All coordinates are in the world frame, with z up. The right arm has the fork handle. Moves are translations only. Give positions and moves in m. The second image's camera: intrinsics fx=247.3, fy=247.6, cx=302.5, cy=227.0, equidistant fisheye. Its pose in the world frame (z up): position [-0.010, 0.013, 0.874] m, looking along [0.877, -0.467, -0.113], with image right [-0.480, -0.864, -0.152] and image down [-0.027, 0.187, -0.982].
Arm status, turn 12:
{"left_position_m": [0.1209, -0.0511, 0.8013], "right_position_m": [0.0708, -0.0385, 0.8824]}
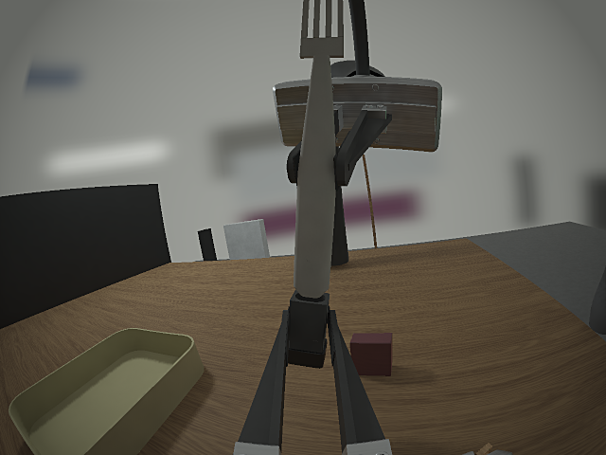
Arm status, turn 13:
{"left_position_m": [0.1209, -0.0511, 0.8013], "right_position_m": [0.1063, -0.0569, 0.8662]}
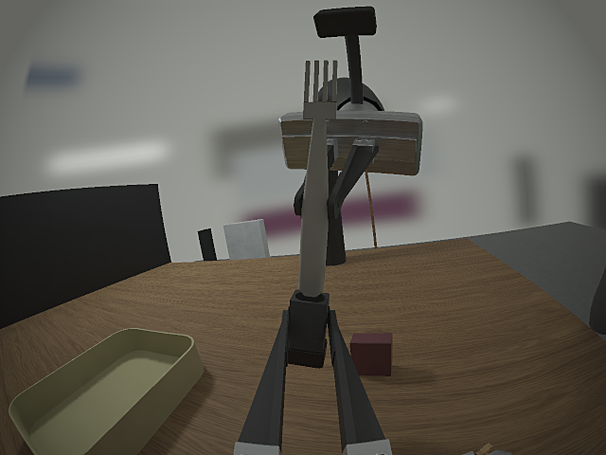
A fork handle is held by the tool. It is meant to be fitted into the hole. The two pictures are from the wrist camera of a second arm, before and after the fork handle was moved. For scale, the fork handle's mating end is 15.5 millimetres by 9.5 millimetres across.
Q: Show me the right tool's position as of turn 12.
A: [0.0708, -0.0385, 0.8824]
